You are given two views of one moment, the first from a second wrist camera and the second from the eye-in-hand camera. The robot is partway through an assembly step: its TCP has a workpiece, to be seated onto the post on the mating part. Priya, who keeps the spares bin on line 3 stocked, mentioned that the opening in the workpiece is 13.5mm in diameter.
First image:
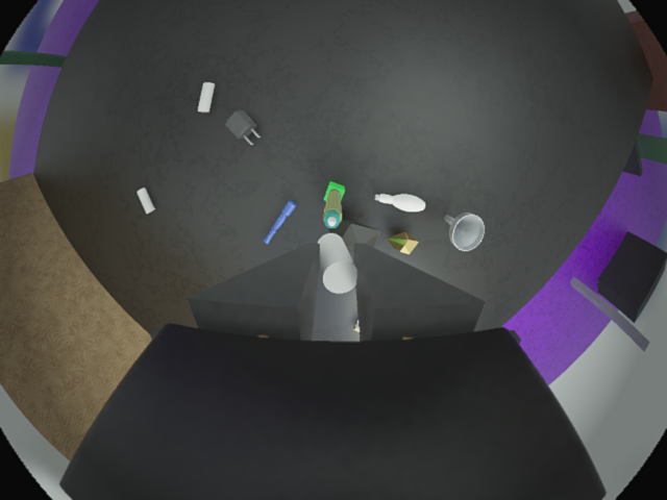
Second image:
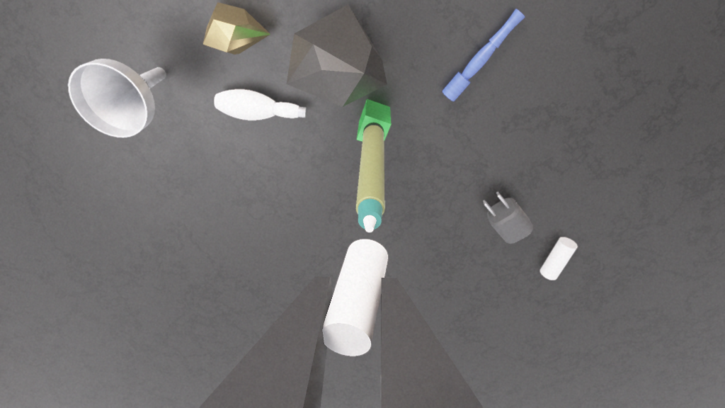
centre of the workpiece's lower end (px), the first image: (330, 246)
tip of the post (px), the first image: (331, 223)
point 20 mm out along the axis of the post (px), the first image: (331, 233)
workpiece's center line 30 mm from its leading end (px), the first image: (337, 268)
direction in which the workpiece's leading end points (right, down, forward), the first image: [-0.13, -0.34, 0.93]
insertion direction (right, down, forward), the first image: [0.02, -0.36, 0.93]
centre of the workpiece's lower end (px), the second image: (367, 254)
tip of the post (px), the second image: (369, 229)
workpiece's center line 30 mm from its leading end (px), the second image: (352, 315)
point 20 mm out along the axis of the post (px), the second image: (368, 258)
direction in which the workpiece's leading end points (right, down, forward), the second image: [0.19, -0.58, 0.79]
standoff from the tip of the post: 25.3 mm
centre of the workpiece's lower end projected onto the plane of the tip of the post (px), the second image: (369, 217)
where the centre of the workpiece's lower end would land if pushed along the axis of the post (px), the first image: (331, 232)
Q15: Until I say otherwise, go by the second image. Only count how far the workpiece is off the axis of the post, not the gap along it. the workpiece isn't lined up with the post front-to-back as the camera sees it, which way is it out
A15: forward, toward the camera
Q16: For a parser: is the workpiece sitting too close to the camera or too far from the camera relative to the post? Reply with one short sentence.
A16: It is too close to the camera.
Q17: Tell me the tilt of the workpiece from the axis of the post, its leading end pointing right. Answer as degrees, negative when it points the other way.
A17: 8.3
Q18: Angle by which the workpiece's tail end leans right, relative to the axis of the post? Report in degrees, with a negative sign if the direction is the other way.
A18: -8.3
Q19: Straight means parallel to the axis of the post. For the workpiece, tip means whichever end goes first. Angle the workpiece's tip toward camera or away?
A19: away
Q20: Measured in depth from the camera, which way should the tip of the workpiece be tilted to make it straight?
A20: Away from the camera
